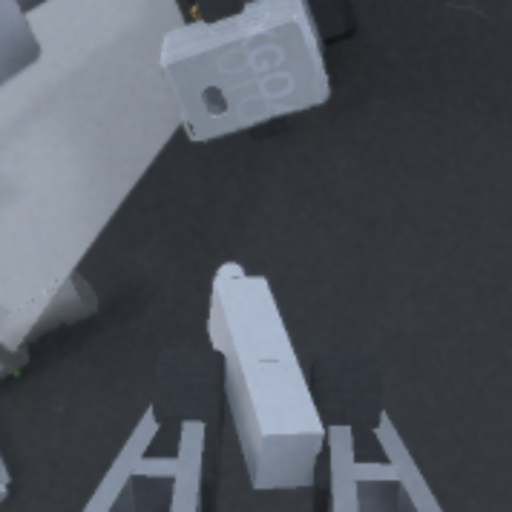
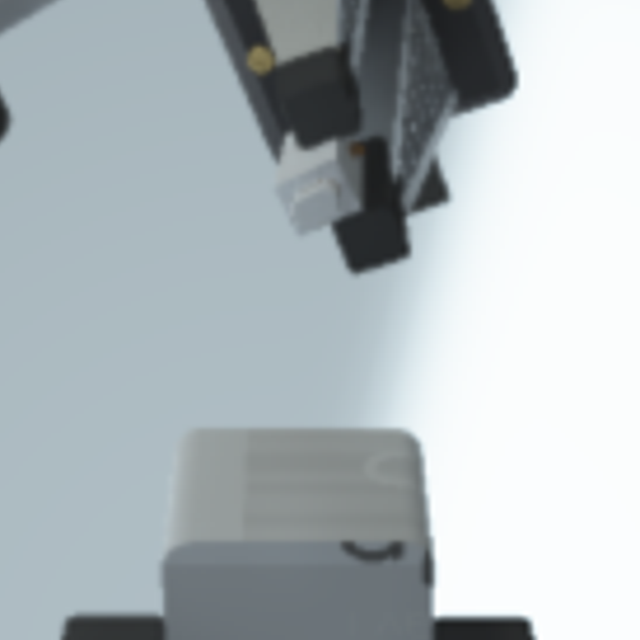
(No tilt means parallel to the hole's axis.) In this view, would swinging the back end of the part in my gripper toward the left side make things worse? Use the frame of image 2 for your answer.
No

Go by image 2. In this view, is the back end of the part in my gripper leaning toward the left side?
No

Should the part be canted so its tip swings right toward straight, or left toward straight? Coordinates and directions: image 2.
Right

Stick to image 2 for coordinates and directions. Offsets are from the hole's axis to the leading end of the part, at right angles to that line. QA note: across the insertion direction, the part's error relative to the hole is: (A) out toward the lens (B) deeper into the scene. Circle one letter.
B

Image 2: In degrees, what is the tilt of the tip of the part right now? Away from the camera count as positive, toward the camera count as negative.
-10°
